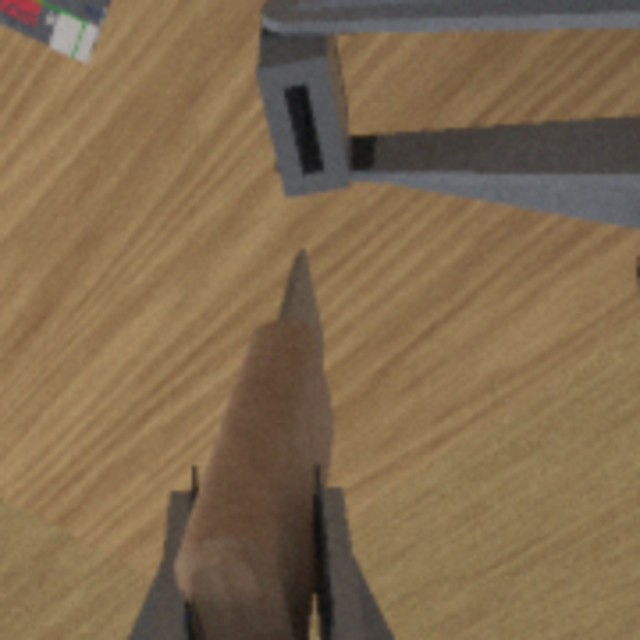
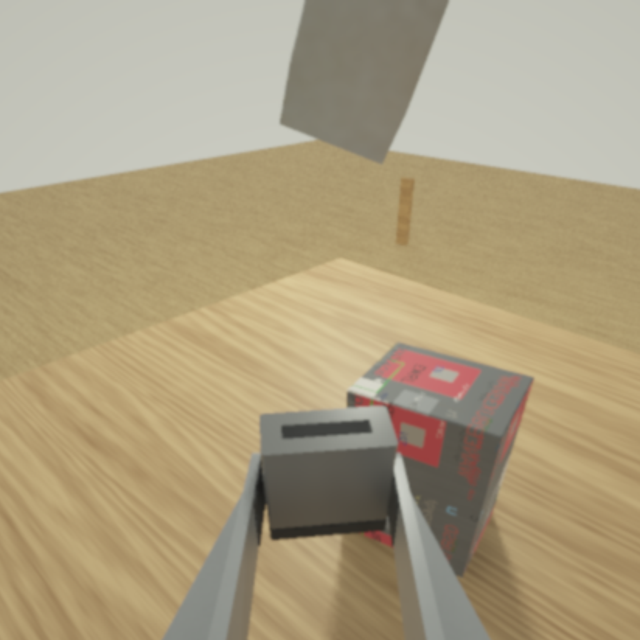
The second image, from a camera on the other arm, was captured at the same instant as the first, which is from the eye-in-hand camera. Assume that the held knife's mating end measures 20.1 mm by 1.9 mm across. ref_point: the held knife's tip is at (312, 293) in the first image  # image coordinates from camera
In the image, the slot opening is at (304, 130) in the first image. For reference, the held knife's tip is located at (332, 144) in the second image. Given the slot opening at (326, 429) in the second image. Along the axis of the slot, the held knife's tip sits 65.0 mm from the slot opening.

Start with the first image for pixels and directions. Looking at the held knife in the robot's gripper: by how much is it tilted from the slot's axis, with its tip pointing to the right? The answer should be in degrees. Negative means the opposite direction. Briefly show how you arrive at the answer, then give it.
Tip at (312, 293)
50 mm back along its center line: (291, 387)
If it were straight, that would be at (308, 468)
The difference has a component of 18.9 px to the left
At about 5.85 px/mm, that's 18.9 / 5.85 = 3.2 mm
Its rear end leans asin(3.2 / 50) = 4° that way, so its tip points to the right
=> 4
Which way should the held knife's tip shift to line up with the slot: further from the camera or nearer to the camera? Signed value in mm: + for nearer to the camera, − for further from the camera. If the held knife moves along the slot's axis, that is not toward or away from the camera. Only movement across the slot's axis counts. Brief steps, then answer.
The first image: tip at (312, 293), slot at (304, 130)
The second image: tip at (332, 144), slot at (326, 429)
Let g be the gap along the axis, d the offset away from the first image's camera, and s the offset to the right in the first image
s ≈ 2.7 mm
In the first image it looks 31.6 mm out along the axis: 0.49 g + 0.87 d - 0.01 s = 31.6
In the second image it looks 48.4 mm out along the axis: 0.77 g + 0.06 d - 0.63 s = 48.4
Solving: g = 65.1 mm, d = -0.3 mm
=> -0.3
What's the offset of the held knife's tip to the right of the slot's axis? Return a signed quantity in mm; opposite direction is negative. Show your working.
Tip at (312, 293), slot at (304, 130)
Gap along the axis ≈ 65.0 mm
Pushed straight in, it lands at (315, 128)
Its miss has a component of 11.0 px to the right
Scale that way ≈ 4.11 px/mm
Offset = 11.0 / 4.11 = 2.7 mm
=> 2.7
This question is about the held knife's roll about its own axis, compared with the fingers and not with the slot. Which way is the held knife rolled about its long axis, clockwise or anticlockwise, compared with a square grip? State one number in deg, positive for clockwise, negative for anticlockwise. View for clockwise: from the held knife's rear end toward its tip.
-12
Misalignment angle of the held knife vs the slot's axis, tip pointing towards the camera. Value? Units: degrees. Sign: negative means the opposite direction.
-19
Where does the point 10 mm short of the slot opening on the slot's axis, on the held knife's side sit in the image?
(304, 152)
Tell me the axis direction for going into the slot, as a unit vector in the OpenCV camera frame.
[0.05, -0.74, 0.68]
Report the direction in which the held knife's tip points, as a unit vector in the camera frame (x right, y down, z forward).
[0.12, -0.47, 0.87]
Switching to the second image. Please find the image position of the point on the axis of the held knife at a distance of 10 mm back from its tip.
(354, 74)
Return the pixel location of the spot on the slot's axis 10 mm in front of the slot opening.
(327, 398)
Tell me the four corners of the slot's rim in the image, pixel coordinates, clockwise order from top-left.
(280, 425), (369, 419), (373, 432), (282, 439)
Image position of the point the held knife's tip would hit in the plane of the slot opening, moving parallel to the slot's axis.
(328, 435)
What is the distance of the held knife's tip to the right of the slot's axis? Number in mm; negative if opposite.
0.4
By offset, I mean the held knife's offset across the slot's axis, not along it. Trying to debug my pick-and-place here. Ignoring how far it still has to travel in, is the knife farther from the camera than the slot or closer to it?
Closer
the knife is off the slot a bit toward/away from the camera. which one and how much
toward, 2.7 mm
